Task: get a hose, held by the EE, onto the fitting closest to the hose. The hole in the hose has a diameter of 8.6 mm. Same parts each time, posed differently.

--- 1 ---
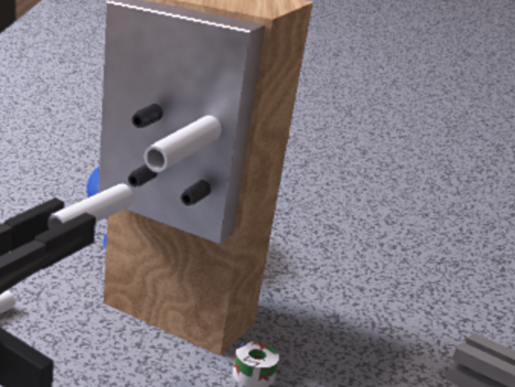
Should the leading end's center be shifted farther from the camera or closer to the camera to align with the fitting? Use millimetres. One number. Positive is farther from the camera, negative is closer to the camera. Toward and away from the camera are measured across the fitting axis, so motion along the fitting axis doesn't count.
2.8
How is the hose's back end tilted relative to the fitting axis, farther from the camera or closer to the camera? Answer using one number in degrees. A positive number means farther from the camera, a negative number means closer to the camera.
3.4
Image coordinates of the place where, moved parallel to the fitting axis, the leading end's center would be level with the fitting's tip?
(141, 185)

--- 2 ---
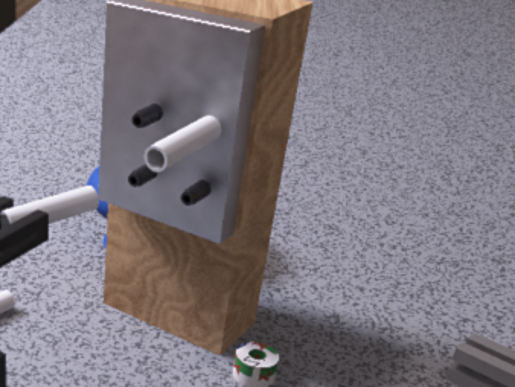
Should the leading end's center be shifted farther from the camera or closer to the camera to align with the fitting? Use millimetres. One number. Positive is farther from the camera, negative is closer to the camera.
-0.9
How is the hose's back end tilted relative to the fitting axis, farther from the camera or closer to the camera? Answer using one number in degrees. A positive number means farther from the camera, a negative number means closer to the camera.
15.0
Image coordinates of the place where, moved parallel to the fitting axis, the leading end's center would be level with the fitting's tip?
(129, 176)

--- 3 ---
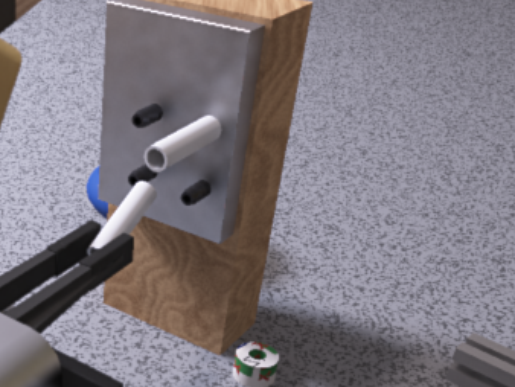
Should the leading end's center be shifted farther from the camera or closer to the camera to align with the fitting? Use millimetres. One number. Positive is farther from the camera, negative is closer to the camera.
6.0
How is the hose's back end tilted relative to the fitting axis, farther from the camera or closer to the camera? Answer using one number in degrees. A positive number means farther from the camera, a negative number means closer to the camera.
10.3
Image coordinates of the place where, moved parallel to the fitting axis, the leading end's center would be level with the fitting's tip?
(149, 188)

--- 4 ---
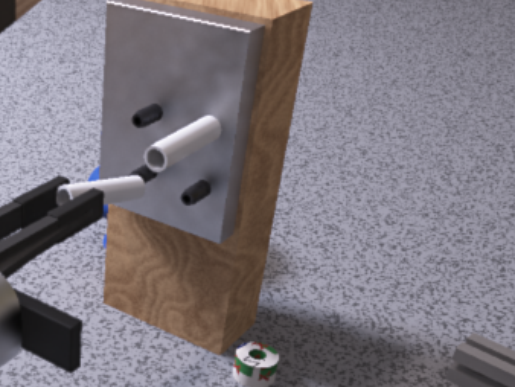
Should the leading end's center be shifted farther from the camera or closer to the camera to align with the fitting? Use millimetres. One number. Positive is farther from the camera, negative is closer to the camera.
2.8
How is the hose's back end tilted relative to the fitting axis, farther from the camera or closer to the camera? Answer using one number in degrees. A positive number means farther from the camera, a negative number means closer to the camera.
3.4
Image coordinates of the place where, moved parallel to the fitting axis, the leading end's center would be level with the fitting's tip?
(141, 185)

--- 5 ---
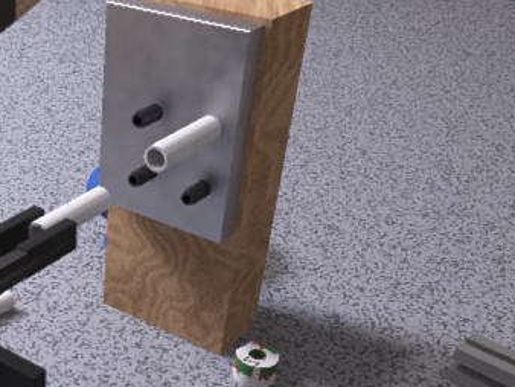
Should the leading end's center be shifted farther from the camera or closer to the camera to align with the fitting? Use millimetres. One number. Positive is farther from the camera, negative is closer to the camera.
0.0
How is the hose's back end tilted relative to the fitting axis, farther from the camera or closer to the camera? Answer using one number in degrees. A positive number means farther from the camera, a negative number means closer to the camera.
0.0
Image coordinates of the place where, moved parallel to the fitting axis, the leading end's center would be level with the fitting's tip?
(133, 180)

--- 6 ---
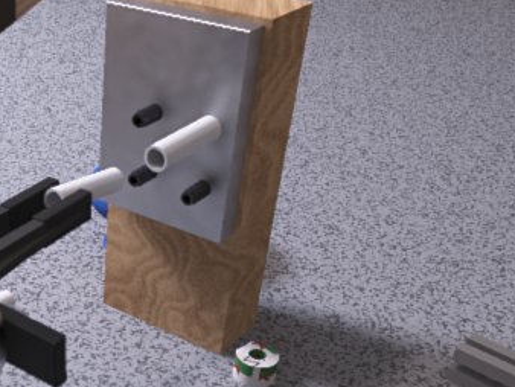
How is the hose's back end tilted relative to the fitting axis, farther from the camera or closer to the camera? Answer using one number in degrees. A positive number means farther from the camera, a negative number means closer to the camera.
-4.6
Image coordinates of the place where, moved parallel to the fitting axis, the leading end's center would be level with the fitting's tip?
(130, 171)

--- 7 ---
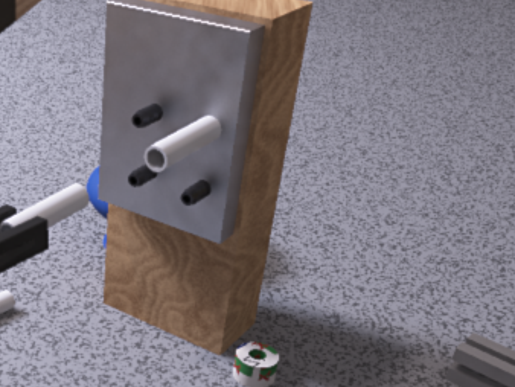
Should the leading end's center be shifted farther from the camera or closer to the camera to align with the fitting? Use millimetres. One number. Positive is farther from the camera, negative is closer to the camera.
5.0
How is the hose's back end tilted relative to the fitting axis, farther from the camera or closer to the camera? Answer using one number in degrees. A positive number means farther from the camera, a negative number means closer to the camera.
2.1
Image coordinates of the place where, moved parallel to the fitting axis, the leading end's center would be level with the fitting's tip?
(134, 165)

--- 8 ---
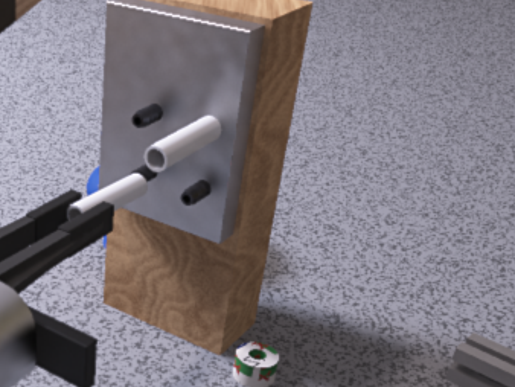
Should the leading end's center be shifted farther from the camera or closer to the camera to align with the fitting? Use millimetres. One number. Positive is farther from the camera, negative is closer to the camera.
2.9
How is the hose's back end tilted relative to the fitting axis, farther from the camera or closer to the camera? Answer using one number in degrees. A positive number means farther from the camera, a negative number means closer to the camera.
2.3
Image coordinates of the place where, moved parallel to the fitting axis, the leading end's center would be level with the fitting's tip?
(140, 183)
